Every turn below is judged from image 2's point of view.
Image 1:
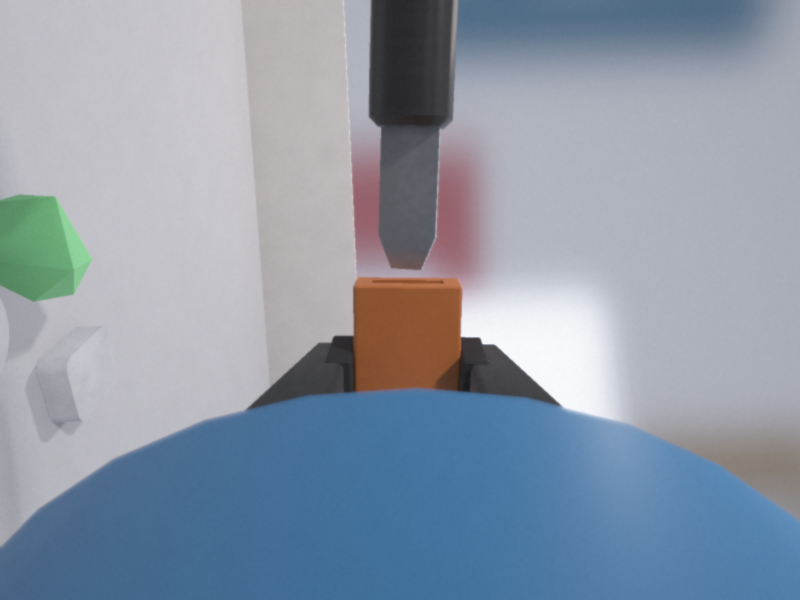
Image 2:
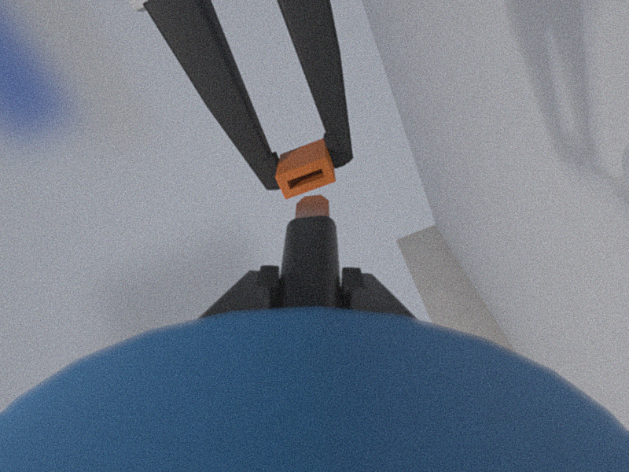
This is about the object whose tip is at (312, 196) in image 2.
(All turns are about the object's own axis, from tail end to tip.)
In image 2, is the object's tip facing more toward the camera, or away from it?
away
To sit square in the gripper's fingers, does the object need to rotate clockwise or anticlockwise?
clockwise
